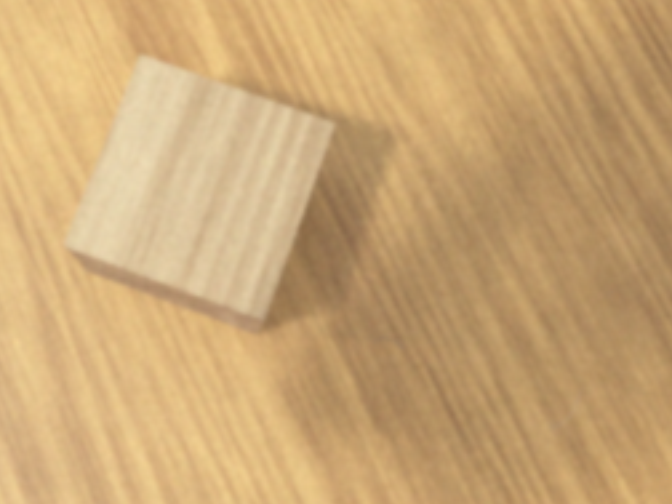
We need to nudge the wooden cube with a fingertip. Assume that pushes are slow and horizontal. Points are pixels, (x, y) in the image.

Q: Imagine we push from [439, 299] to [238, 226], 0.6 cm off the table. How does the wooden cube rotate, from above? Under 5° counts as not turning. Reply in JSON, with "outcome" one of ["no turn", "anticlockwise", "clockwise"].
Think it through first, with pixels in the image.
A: In the image, it goes mostly left.
The center of mass is at [201, 203]. Projected to the push's height, it's at [202, 215].
The push's line passes through the center of mass.
Pushing left, through the center of mass, slides it with almost no turn.
Answer: {"outcome": "no turn"}
